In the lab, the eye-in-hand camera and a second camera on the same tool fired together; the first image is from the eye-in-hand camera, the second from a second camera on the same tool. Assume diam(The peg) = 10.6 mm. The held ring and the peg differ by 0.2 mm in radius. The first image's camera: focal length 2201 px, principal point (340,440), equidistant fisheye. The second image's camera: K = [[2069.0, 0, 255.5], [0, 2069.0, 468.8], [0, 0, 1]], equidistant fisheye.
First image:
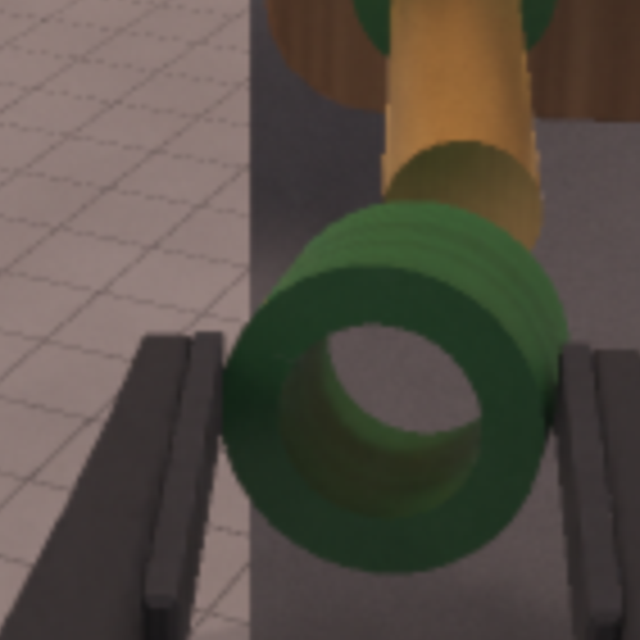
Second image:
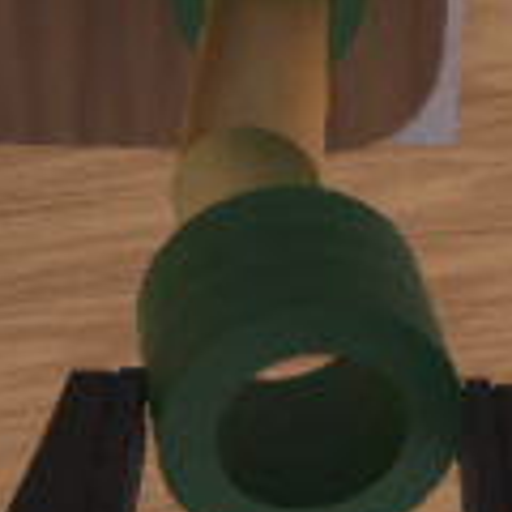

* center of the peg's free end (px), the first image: (462,214)
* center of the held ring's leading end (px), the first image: (420,344)
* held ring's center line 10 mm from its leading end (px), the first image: (389,404)
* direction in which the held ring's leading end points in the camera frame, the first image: [0.21, -0.37, 0.91]
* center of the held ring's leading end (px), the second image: (279,306)
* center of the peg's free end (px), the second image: (247,197)
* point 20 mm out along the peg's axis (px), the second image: (234,326)
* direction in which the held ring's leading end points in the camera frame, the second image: [-0.14, -0.63, 0.77]
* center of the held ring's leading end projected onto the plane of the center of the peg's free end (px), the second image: (285,193)
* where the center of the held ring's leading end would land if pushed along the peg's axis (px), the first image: (421,218)
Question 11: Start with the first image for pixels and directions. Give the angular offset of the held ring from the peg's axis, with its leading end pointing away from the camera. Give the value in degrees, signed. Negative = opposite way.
8.9
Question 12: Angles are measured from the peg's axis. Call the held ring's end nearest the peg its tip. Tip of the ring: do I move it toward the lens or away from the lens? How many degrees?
Toward the lens, 8.9°
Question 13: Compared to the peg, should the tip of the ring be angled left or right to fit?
Left.
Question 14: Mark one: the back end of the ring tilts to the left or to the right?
left
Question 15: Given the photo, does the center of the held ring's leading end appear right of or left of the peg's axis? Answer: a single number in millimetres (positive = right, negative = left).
-2.7
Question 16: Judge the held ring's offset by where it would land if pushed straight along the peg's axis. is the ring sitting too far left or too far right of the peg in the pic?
too far left
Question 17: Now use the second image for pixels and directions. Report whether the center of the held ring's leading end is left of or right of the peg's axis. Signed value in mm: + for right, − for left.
2.6
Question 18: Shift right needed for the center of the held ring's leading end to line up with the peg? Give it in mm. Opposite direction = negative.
-2.6
